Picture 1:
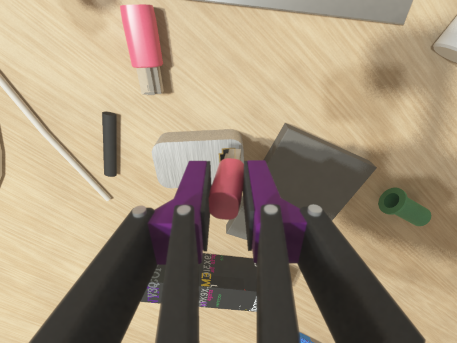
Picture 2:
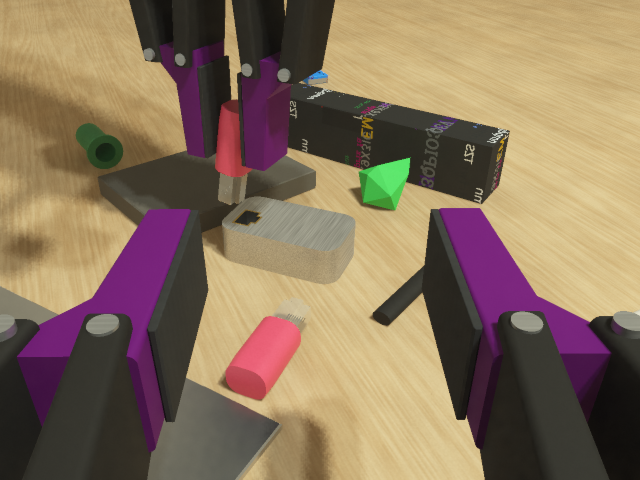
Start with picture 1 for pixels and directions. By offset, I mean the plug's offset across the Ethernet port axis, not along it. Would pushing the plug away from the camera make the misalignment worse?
No

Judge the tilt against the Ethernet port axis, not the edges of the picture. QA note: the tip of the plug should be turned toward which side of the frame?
Left

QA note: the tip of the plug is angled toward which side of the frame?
Right

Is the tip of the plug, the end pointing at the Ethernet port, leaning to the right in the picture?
Yes

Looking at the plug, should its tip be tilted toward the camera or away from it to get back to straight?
away

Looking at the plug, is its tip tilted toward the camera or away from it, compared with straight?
toward

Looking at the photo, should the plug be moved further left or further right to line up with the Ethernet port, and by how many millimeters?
Further left, 3.8 mm

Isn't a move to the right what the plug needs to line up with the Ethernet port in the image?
No

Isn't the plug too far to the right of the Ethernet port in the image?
Yes
